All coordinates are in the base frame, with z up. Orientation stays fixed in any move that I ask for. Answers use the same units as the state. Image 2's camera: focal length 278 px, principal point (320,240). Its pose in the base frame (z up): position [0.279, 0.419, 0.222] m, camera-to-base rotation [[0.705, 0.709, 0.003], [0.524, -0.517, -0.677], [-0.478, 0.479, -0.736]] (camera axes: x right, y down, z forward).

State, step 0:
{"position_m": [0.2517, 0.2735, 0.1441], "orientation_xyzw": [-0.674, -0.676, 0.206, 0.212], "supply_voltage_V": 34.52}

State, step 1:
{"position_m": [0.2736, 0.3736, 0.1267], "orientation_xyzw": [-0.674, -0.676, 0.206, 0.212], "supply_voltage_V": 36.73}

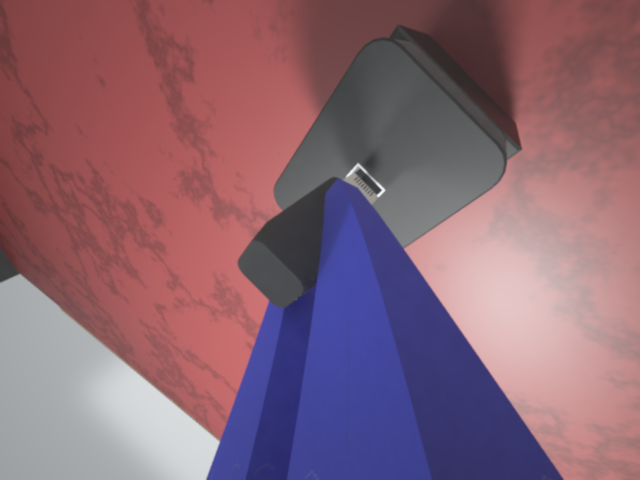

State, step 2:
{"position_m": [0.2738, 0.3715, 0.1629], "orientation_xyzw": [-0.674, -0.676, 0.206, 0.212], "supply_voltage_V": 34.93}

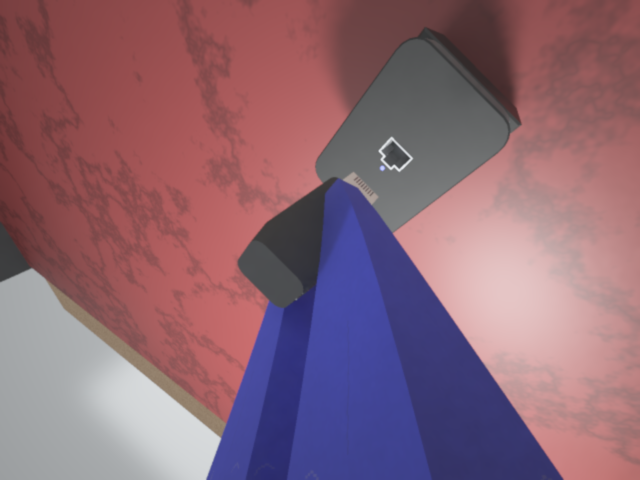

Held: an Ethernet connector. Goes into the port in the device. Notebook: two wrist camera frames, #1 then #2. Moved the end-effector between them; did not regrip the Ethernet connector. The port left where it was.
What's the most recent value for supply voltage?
34.93 V
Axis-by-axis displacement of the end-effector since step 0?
[0.0221, 0.0980, 0.0188]
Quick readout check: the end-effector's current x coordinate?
0.2738
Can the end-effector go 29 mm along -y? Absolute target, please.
[0.2738, 0.3425, 0.1629]
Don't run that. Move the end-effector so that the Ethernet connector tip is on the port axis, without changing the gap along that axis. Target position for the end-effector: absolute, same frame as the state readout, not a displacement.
[0.2729, 0.3718, 0.1629]
